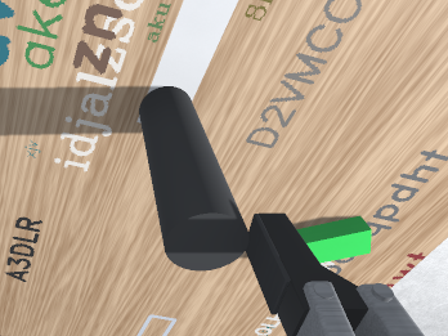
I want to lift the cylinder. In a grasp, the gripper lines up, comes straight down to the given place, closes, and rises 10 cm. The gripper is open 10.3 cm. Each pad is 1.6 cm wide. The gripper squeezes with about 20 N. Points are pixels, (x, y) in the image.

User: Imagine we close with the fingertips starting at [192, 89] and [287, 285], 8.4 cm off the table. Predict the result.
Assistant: It slips out as the fingers close.
